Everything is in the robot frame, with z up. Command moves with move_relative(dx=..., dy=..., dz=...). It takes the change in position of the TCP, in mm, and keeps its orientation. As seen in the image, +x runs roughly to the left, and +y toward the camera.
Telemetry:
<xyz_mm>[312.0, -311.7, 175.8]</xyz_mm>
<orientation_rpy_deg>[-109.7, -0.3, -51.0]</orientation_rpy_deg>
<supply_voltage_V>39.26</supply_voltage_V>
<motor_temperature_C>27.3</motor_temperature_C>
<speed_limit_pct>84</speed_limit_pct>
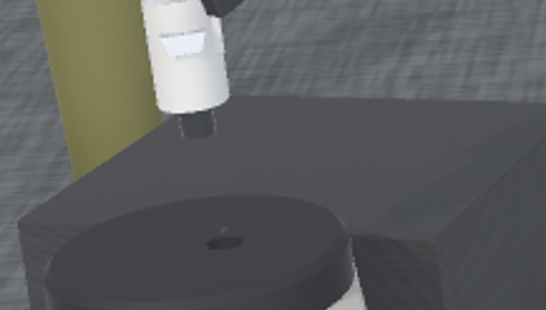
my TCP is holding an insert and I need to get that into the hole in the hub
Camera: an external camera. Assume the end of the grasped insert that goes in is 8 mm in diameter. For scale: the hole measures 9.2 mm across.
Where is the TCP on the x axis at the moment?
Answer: 312.0
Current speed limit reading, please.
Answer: 84%
